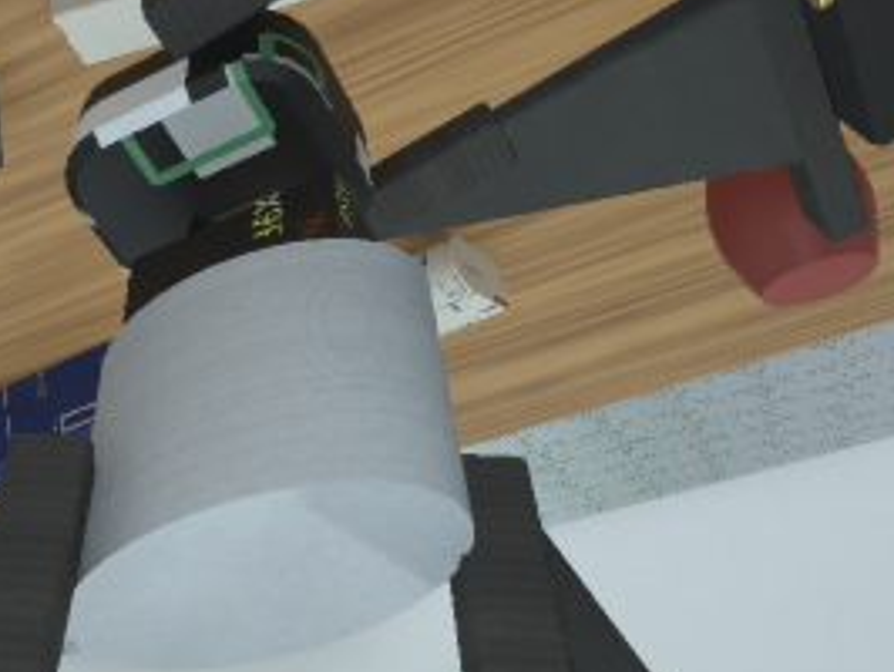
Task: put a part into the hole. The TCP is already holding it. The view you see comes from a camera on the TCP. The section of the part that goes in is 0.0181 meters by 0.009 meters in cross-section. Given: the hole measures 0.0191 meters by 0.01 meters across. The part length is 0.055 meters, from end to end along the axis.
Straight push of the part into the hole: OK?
Yes. It's lined up and straight, so guide it straight in.
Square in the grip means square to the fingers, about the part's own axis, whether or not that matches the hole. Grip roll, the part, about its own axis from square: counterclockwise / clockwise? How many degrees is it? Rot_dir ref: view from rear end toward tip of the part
31° counterclockwise
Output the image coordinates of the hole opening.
(258, 219)
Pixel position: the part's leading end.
(260, 223)
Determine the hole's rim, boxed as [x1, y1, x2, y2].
[188, 172, 328, 264]
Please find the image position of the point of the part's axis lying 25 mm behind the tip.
(260, 358)
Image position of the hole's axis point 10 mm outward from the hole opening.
(256, 266)
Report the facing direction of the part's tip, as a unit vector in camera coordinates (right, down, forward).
[-0.01, -0.65, 0.76]
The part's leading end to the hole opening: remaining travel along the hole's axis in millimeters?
1 mm
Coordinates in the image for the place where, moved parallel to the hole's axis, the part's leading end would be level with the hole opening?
(260, 217)
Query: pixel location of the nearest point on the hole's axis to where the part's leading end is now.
(257, 225)
